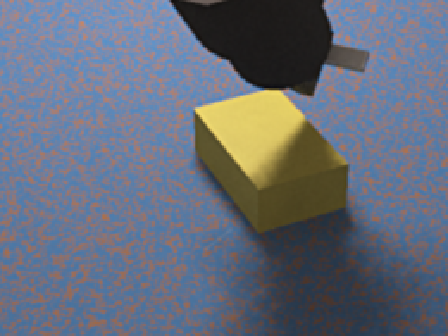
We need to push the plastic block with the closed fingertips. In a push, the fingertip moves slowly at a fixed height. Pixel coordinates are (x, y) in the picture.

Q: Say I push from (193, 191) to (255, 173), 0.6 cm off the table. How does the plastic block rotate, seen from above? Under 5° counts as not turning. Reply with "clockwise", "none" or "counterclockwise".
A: none
